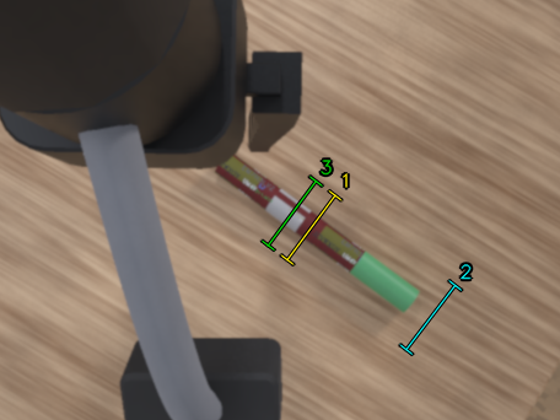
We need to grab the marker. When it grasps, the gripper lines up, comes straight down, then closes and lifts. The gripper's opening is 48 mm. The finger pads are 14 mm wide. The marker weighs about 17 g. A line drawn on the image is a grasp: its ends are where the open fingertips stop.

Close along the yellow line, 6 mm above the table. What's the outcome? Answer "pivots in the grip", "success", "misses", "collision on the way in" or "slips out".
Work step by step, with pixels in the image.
Open fingertips: (287, 259) and (335, 195)
Way in: clear.
The fingers overlap it by 10 mm from their tips.
Width at the pads: 15 mm
Once gripped, the pads press on it head-on.
Weight: about 17 g
Center of mass: (317, 232), 5 mm horizontally from the middle of where it's gripped
The pads can hold that.
Answer: success
